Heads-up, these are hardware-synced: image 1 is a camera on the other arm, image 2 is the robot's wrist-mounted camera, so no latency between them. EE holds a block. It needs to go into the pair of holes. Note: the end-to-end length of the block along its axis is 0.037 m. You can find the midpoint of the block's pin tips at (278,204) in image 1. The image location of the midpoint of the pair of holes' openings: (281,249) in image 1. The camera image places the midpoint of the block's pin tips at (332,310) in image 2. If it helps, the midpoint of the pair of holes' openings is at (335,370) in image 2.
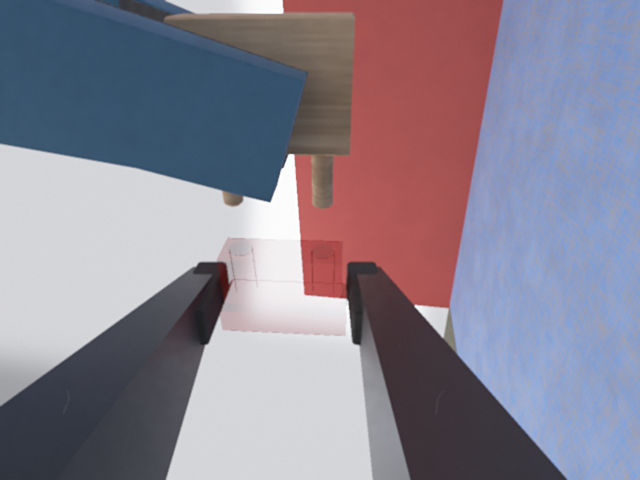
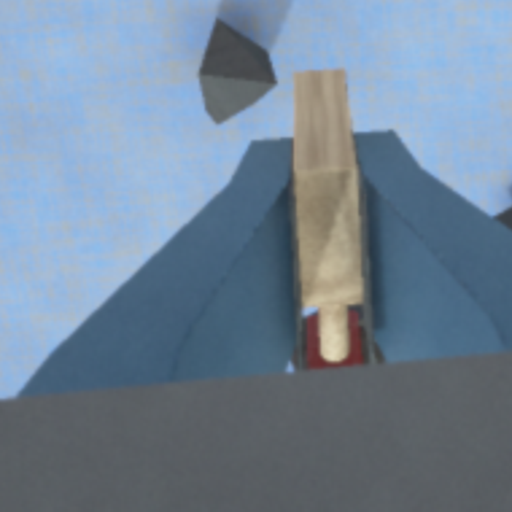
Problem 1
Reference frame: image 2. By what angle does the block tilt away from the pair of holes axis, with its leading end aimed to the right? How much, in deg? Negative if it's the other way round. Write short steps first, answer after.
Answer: Leading end at (332,310)
30 mm back along its center line: (324,154)
If it were straight, that would be at (324,154)
The difference has a component of 0.0 px to the left
At about 6.2 px/mm, that's 0.0 / 6.2 = 0.0 mm
Its rear end leans asin(0.0 / 30) = 0° that way
So: 0
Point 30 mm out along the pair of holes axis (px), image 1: (271,127)
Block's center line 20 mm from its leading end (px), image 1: (270,115)
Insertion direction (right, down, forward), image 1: [0.01, 0.83, 0.55]
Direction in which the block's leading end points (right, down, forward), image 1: [0.01, 0.83, 0.55]
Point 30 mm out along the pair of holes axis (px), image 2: (327,221)
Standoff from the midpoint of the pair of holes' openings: 12.5 mm
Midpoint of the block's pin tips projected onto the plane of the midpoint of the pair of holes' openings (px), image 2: (335,370)
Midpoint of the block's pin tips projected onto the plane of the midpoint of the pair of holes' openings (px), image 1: (281,249)
